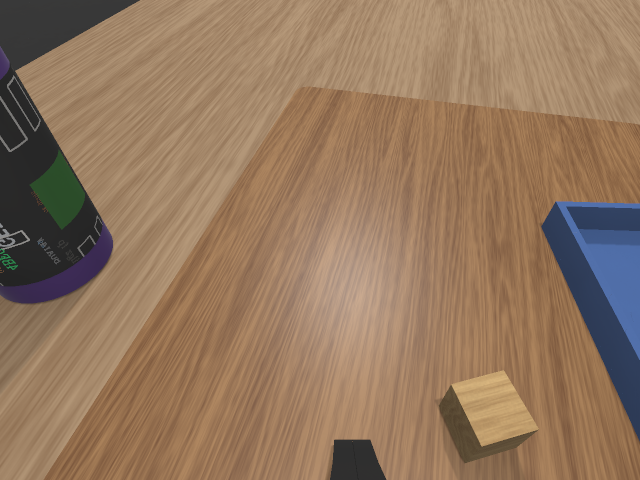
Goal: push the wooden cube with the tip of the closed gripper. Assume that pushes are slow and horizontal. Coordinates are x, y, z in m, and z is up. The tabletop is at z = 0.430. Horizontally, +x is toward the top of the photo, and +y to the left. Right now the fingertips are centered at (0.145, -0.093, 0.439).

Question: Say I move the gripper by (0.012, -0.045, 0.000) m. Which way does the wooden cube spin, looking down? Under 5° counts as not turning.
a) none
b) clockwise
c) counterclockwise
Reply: b

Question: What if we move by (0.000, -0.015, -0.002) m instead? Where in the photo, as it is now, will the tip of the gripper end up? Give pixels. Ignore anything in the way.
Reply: (392, 447)
